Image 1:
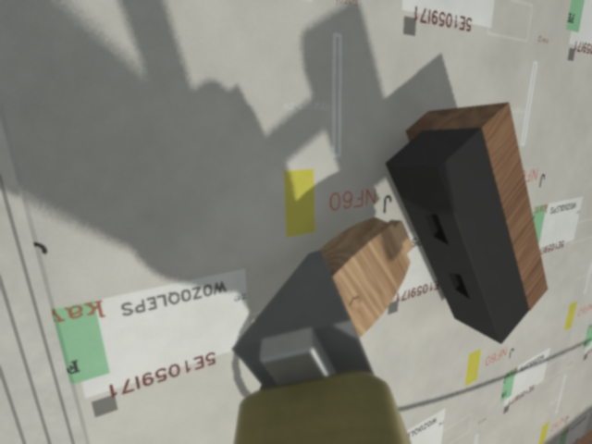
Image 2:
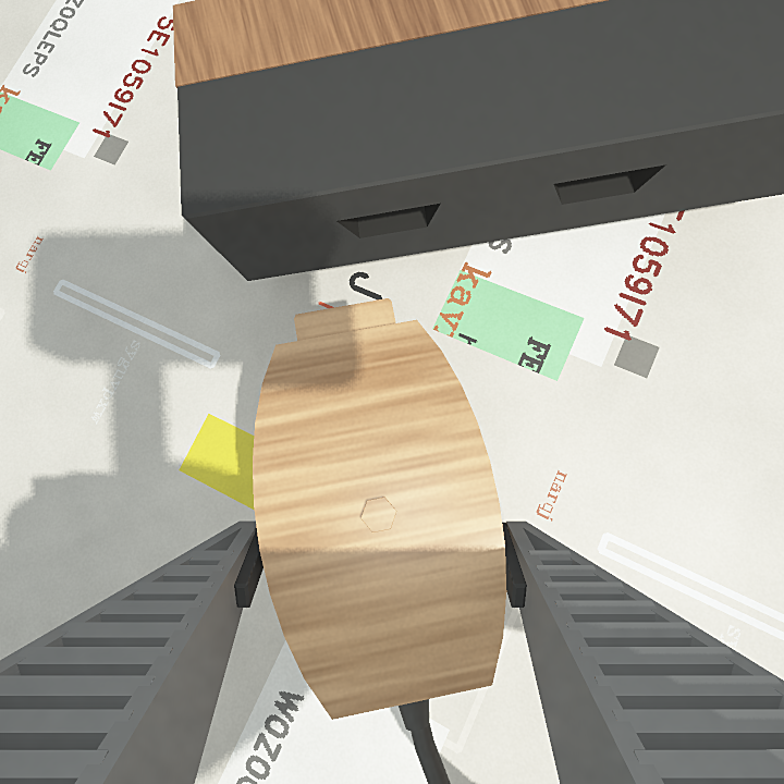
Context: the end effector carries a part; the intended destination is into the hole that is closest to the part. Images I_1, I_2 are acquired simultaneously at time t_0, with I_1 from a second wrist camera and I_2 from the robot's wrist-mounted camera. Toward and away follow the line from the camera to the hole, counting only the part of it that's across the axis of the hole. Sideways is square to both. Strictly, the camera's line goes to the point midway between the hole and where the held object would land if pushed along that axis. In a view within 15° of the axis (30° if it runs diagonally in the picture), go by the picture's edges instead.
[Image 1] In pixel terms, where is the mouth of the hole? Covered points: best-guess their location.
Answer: [435, 228]
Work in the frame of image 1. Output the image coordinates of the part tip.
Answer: [401, 231]
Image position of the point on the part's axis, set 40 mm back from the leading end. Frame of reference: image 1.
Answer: [348, 286]
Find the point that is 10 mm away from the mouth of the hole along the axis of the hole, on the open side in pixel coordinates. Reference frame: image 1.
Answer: [423, 240]
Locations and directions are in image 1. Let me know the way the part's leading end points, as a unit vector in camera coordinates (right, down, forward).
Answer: [0.71, -0.68, 0.18]
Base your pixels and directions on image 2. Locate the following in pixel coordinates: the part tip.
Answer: [343, 312]
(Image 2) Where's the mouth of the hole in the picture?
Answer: [390, 222]
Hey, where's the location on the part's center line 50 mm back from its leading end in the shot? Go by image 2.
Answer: [384, 541]
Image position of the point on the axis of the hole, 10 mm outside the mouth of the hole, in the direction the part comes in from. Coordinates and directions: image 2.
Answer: [395, 264]
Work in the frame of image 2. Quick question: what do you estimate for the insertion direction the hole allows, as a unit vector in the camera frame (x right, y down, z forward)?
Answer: [-0.12, -0.97, 0.22]
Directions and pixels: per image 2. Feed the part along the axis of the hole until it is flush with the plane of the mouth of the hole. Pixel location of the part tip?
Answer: [336, 237]
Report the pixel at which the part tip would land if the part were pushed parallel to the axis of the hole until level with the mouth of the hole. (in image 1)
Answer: [424, 209]
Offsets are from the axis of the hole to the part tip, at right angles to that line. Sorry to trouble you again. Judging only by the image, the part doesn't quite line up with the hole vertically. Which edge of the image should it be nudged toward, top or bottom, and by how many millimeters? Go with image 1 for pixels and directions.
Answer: Bottom, 11 mm
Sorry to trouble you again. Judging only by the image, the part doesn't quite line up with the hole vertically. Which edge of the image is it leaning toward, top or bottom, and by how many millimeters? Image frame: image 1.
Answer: Top, 11 mm
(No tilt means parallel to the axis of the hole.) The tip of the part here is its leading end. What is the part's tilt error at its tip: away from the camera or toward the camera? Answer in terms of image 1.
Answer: The tip is off by 3° toward the camera.
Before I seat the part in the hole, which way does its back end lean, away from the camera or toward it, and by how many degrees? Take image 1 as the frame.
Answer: Away from the camera, by 3 degrees.
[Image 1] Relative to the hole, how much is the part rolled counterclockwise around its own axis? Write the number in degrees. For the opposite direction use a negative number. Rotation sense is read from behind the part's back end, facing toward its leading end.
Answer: -7
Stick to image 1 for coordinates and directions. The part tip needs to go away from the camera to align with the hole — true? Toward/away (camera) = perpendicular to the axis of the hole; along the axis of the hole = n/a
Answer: yes
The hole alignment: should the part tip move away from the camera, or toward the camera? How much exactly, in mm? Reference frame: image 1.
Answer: away, 8 mm
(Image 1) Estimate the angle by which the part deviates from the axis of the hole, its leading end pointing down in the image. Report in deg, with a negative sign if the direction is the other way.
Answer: -2
